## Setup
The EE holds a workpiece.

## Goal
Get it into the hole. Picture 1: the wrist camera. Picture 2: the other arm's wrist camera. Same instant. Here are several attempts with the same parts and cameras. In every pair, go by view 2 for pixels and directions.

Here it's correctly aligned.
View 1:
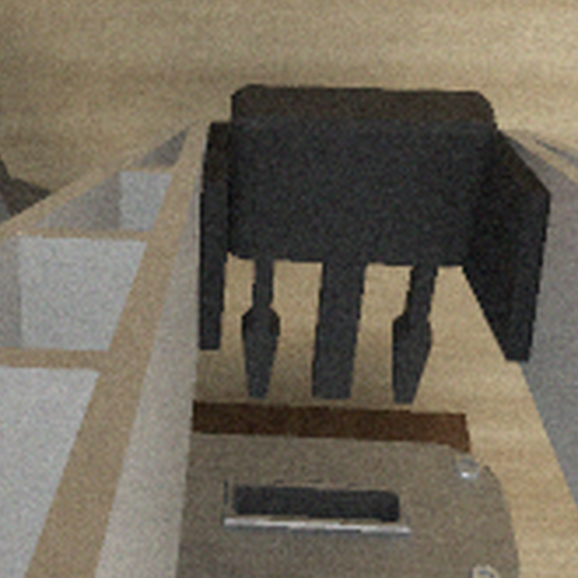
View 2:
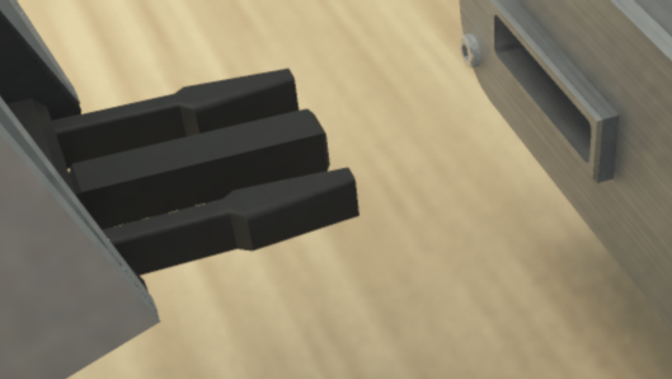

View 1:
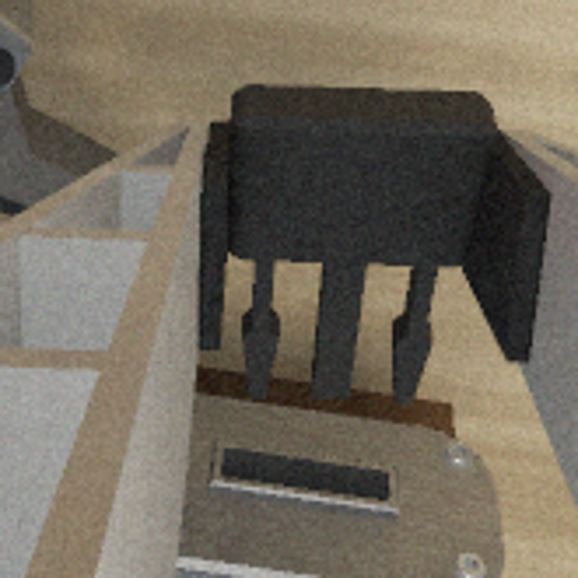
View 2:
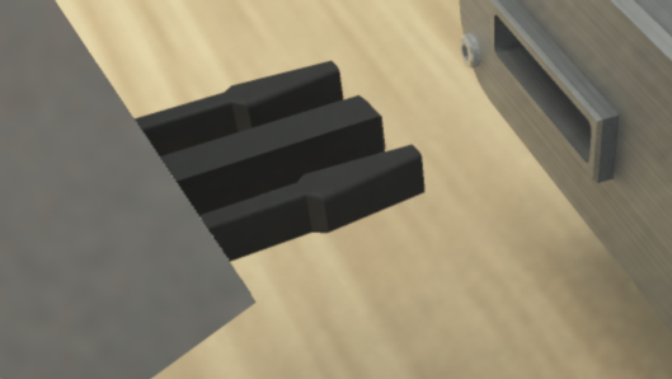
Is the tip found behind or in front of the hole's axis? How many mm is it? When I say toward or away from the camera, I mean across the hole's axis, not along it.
0.1 mm in front
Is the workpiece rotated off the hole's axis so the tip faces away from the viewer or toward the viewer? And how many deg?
5 degrees away
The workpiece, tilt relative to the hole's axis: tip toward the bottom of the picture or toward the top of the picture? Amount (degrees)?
4 degrees up
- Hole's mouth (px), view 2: (539, 85)
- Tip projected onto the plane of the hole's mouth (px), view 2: (539, 83)
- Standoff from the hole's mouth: 18.1 mm

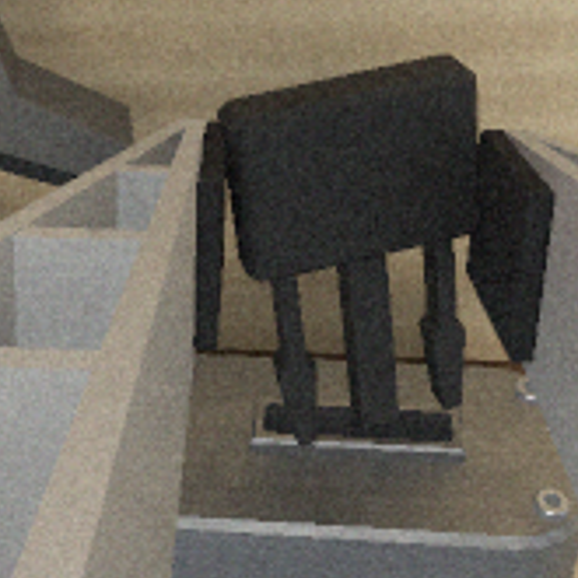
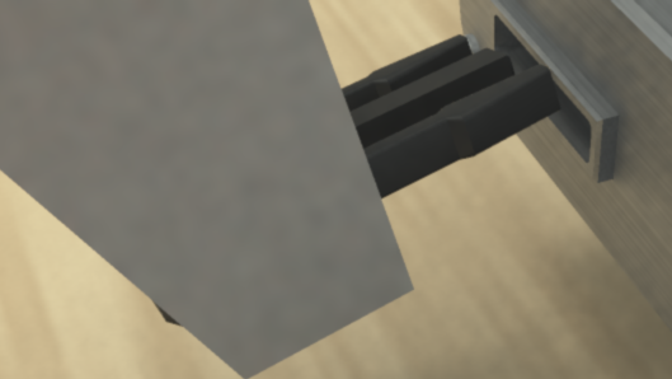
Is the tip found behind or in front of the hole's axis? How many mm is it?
0.8 mm behind
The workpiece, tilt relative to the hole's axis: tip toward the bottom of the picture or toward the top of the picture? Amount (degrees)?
11 degrees up
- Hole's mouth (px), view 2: (539, 85)
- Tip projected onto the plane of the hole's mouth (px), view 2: (531, 64)
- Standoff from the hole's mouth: 2.9 mm

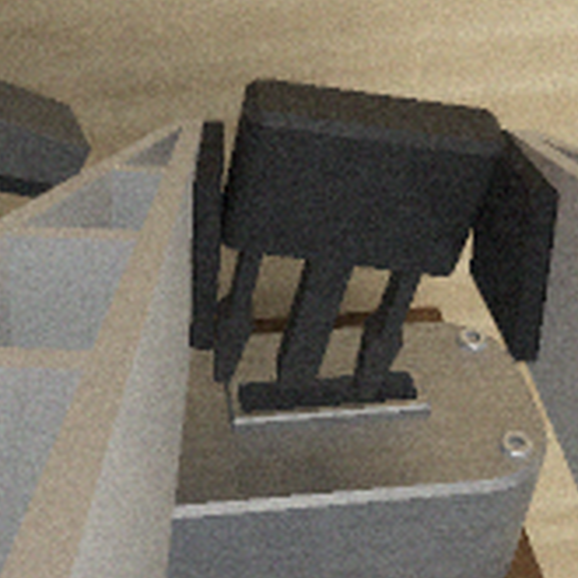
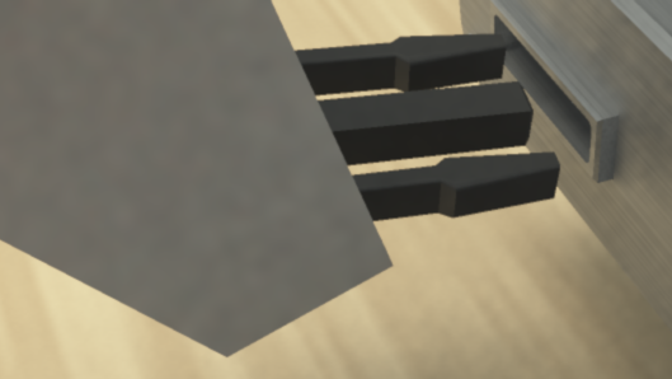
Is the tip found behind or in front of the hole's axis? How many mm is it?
4.2 mm in front
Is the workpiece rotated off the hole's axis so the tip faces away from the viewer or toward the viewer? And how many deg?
4 degrees toward
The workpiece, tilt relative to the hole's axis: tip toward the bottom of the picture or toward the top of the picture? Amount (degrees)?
8 degrees down
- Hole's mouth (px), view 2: (539, 85)
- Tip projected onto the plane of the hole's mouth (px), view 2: (560, 104)
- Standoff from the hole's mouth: 3.8 mm

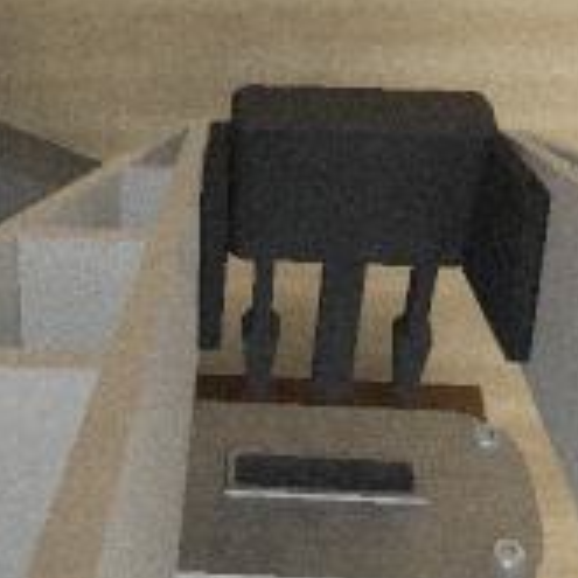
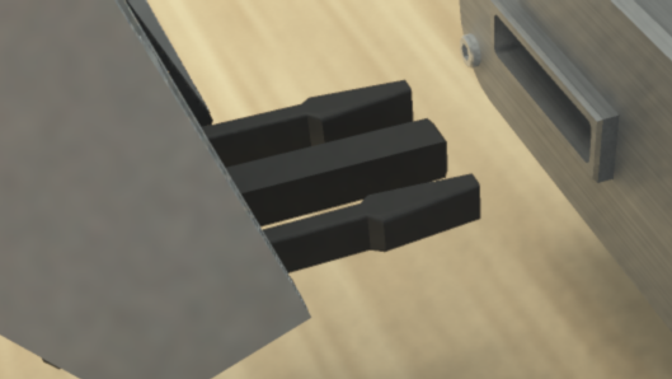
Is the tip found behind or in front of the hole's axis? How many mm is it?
2.7 mm behind
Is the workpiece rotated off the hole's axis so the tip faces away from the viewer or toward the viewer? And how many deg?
0 degrees
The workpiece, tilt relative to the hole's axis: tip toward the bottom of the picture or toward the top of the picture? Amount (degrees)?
0 degrees
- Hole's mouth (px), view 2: (539, 85)
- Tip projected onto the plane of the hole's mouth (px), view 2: (538, 121)
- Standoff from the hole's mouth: 11.3 mm
